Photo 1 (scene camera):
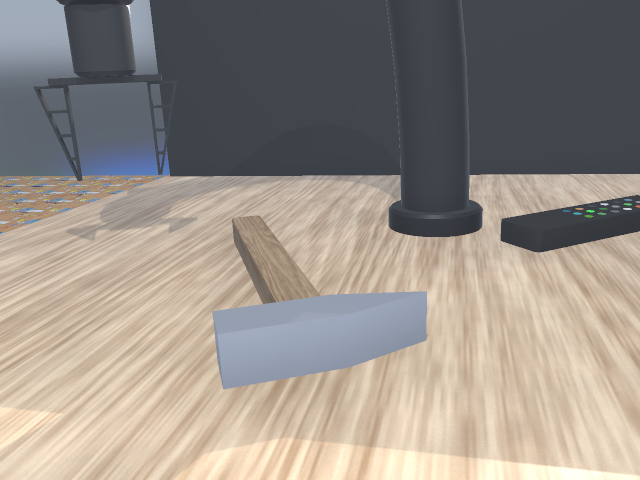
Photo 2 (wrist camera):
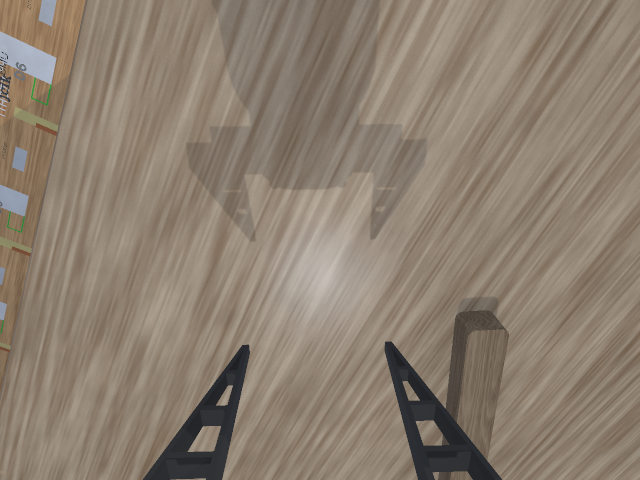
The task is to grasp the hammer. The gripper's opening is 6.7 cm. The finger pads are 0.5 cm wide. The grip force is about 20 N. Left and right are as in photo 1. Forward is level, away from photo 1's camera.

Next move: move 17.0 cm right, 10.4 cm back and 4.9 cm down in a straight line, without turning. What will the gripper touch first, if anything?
The hammer
